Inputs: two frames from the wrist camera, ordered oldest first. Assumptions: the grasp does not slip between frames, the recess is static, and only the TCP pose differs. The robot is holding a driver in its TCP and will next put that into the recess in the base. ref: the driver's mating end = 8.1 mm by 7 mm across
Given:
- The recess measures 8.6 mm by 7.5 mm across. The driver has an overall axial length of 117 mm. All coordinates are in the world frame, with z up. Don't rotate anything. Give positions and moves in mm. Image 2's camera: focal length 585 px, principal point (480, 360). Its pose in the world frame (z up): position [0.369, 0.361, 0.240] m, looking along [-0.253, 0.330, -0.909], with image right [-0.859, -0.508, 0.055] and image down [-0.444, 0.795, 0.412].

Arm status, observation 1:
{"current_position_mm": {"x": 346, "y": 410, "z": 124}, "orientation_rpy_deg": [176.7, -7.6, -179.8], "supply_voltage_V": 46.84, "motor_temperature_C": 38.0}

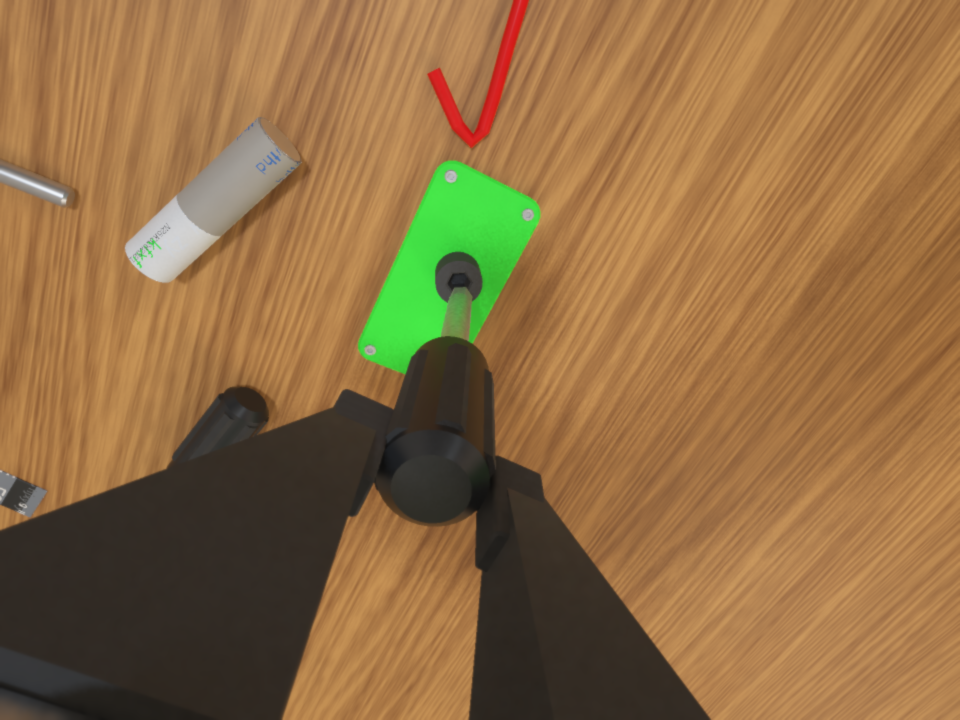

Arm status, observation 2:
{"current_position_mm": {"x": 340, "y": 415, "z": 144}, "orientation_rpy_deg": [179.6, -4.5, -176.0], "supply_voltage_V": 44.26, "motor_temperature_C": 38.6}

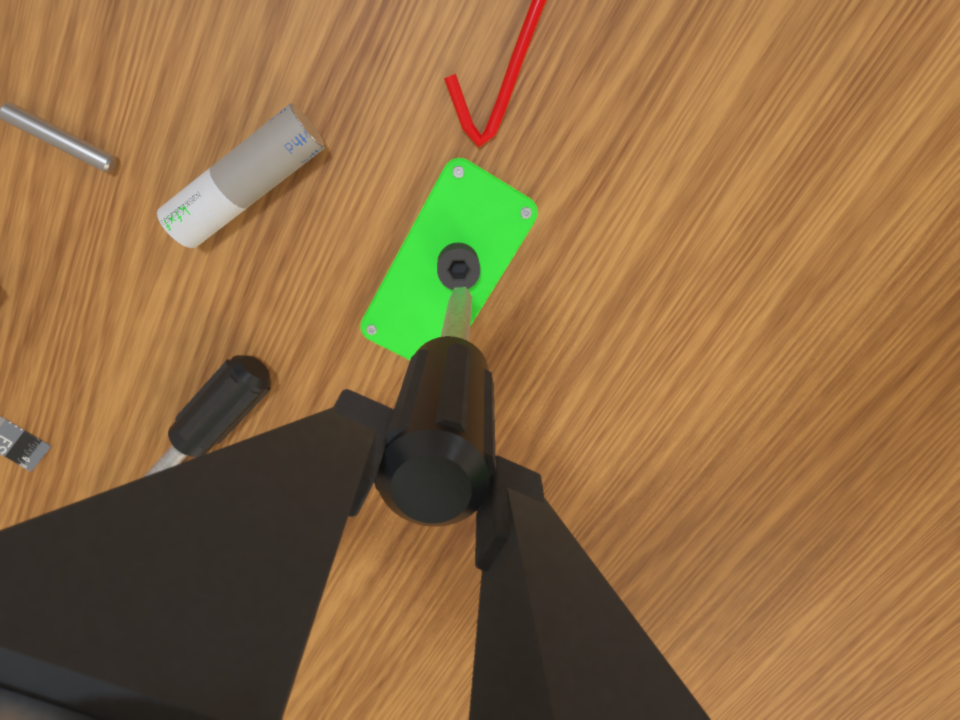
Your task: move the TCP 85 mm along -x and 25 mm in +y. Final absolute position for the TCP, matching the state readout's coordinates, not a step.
{"x": 255, "y": 440, "z": 144}
